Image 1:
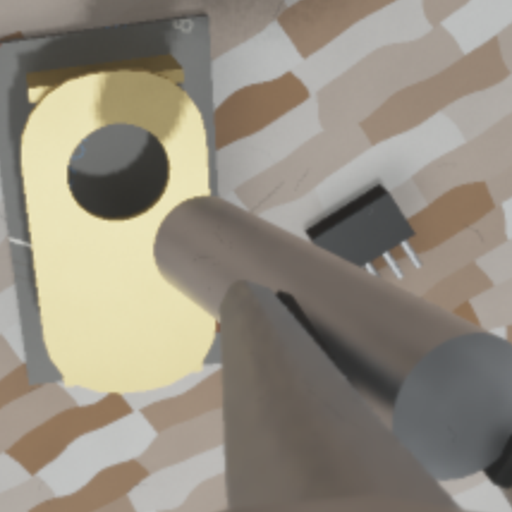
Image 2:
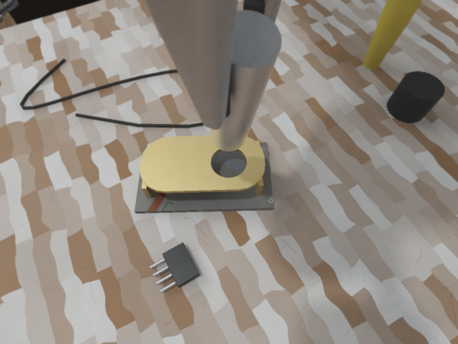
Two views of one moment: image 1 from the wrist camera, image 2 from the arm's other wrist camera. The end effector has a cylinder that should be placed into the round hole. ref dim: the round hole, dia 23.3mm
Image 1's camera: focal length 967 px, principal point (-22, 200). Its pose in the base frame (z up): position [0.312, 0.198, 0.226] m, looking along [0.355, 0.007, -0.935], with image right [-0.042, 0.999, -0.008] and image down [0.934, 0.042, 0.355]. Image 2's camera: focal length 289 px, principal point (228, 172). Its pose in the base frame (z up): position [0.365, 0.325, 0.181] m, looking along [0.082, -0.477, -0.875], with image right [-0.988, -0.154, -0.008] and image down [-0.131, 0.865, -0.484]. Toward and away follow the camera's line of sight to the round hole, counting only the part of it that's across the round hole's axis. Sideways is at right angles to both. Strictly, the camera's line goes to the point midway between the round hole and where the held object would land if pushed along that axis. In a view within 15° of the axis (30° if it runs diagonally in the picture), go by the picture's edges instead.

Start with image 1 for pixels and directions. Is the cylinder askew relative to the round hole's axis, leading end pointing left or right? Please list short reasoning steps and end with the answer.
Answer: Leading end at (200, 244)
50 mm back along its center line: (366, 348)
If it were straight, that would be at (277, 392)
The difference has a component of 100.9 px right
At about 7.72 px/mm, that's 100.9 / 7.72 = 13.1 mm
Its tail end leans asin(13.1 / 50) = 15° that way, so its leading end points left
=> Left
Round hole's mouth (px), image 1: (118, 173)
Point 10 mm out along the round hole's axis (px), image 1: (124, 188)
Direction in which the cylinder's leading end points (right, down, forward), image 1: [-0.23, -0.23, 0.95]
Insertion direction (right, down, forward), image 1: [0.01, -0.35, 0.93]
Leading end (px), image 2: (228, 133)
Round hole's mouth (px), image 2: (228, 161)
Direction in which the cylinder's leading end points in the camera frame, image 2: [-0.08, 0.25, 0.96]
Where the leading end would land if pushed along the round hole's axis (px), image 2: (229, 174)
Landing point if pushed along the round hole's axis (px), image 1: (160, 168)
